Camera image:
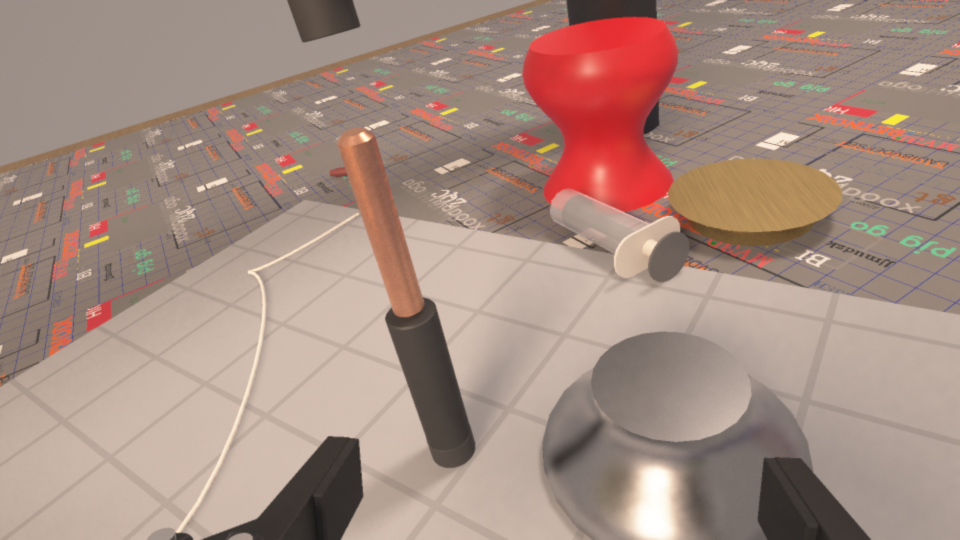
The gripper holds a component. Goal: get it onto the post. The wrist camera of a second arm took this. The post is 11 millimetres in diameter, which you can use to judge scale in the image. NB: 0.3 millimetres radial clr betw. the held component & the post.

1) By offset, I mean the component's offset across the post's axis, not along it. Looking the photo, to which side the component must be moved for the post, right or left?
Left
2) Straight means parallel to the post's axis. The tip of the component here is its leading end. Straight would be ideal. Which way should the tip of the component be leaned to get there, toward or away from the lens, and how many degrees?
Away from the lens, 6.9°
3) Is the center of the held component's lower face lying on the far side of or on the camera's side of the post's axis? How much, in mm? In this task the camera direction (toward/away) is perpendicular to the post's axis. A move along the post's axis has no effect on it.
0 mm
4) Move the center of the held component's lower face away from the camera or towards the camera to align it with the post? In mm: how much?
0 mm
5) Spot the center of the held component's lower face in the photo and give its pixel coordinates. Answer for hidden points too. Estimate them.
(331, 34)
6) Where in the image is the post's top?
(353, 132)
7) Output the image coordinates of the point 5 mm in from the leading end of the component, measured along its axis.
(324, 14)
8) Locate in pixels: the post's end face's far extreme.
(352, 128)
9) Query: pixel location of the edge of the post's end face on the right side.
(365, 128)
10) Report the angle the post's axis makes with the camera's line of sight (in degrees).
73.5
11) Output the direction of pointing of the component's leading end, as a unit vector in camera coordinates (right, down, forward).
[0.24, 0.87, 0.43]
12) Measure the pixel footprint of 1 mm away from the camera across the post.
1.0
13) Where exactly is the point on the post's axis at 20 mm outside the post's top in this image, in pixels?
(331, 60)
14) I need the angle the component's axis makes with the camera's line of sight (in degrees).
89.0
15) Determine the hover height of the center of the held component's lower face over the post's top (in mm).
26
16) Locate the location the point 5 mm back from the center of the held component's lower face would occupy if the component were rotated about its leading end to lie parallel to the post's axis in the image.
(325, 14)
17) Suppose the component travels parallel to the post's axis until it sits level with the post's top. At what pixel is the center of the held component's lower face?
(360, 129)
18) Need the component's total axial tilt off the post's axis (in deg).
7.1
